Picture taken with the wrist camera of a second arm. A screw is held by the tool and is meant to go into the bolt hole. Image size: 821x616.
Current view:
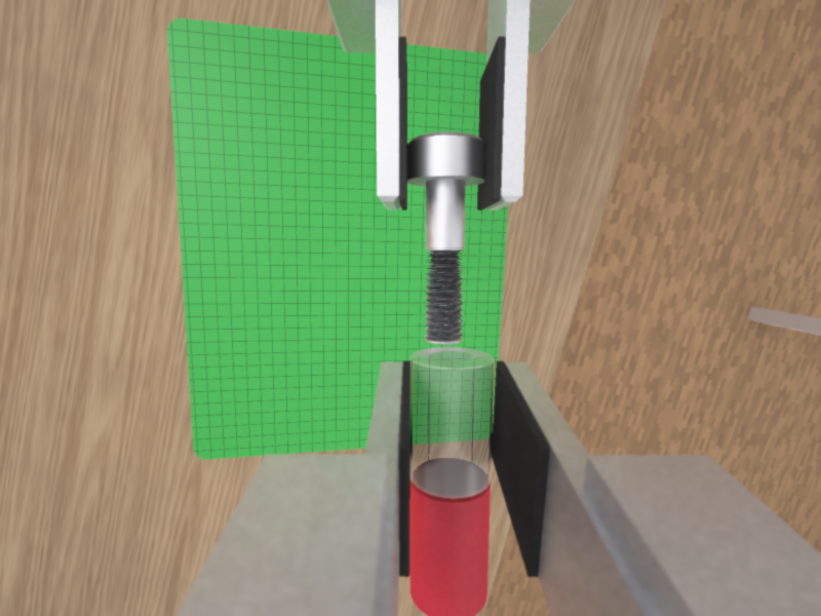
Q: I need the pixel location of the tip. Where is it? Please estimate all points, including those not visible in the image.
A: [443, 340]

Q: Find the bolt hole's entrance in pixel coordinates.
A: [451, 356]

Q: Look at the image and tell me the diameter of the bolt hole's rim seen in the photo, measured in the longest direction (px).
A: 46

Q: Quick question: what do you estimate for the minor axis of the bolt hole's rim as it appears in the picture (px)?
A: 11

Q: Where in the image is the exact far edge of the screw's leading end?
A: [443, 336]

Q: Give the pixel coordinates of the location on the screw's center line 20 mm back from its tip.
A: [444, 262]

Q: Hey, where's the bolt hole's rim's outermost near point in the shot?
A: [451, 362]

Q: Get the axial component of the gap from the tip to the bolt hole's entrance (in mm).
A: 0.8

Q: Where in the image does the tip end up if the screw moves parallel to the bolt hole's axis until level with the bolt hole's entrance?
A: [443, 343]

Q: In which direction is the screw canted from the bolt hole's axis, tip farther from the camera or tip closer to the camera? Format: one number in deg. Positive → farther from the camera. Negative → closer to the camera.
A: 0

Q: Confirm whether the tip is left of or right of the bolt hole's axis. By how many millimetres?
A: 2.0 mm left

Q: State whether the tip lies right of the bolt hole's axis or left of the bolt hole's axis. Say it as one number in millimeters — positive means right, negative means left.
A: -2.0

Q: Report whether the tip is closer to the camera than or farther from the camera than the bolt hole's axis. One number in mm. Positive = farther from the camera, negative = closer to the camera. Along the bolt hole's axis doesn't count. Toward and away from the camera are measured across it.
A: 13.1
